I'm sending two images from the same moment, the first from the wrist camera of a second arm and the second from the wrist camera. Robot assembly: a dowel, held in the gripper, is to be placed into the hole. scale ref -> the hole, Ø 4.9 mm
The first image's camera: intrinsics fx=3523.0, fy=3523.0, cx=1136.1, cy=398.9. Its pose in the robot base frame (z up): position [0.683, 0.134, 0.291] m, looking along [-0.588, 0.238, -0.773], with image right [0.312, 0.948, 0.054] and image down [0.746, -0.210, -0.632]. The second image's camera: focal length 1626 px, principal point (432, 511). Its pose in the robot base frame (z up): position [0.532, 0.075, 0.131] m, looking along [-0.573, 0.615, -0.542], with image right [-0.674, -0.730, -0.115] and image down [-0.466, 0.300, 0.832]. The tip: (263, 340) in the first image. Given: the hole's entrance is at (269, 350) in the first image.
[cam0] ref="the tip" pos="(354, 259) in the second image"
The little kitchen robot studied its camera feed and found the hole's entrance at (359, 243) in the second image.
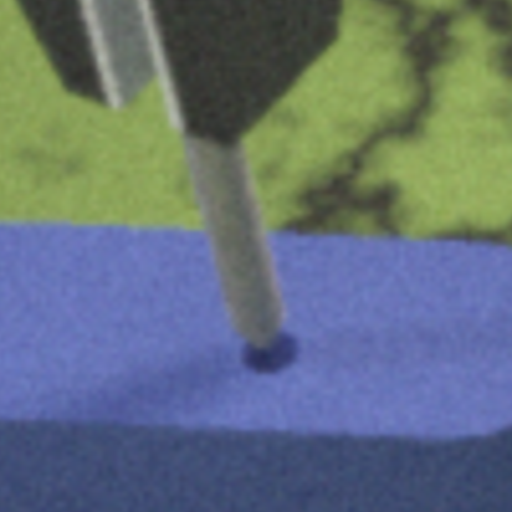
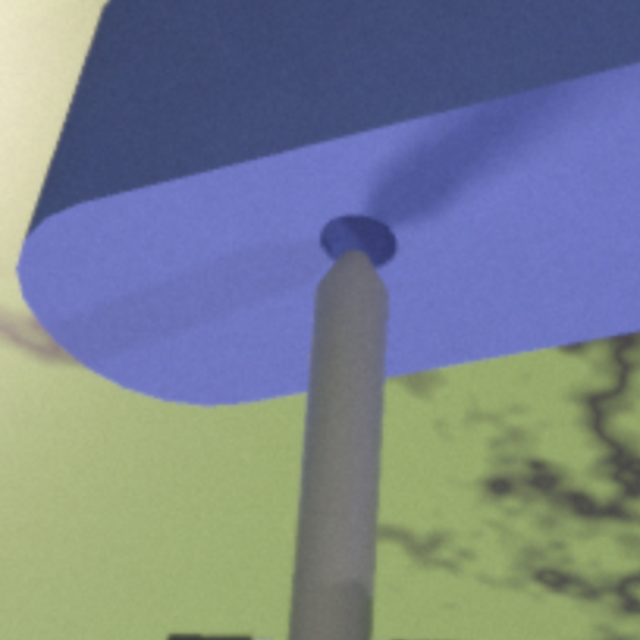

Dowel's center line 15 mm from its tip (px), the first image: (229, 207)
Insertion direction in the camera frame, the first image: [-0.05, 0.63, 0.77]
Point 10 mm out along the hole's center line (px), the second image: (336, 366)
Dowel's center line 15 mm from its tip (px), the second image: (341, 463)
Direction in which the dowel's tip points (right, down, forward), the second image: [0.03, -0.87, 0.50]
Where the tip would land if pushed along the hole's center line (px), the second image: (358, 237)
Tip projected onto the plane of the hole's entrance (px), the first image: (266, 354)
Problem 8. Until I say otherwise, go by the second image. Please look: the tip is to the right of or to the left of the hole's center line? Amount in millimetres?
0.1 mm left
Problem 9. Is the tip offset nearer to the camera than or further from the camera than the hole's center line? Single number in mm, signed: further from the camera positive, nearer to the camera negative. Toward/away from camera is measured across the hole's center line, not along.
-0.5
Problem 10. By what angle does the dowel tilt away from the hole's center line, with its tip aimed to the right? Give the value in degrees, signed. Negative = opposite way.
-6
